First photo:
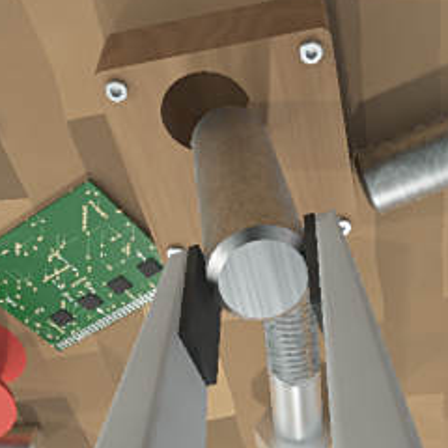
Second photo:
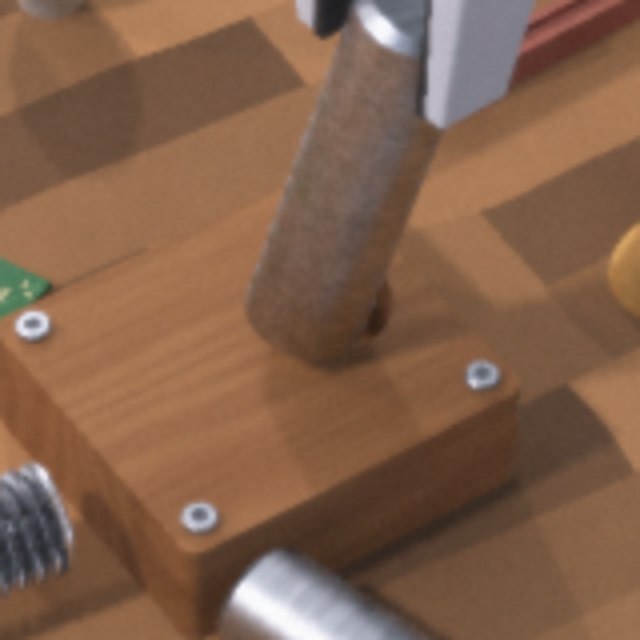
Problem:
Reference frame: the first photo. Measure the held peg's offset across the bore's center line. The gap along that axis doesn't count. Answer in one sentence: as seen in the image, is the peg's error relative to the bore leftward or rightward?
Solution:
Its error is rightward.
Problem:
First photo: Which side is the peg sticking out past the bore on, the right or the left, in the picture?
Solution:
right
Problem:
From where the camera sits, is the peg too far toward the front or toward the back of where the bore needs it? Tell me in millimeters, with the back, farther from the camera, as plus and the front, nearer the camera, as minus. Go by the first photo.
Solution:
+6.1 mm
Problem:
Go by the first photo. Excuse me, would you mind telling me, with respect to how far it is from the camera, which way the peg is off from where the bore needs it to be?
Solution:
Too far from the camera
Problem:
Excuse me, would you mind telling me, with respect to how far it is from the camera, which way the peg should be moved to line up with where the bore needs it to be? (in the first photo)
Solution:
Nearer the camera
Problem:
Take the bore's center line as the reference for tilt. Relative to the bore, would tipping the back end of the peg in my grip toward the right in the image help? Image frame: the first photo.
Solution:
No
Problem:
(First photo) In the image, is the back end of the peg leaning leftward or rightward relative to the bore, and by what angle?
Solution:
Rightward, 5°
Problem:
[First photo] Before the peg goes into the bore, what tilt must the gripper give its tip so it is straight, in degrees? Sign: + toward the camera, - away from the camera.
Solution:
+13°
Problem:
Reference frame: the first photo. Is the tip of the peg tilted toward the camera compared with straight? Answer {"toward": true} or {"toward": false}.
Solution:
{"toward": false}
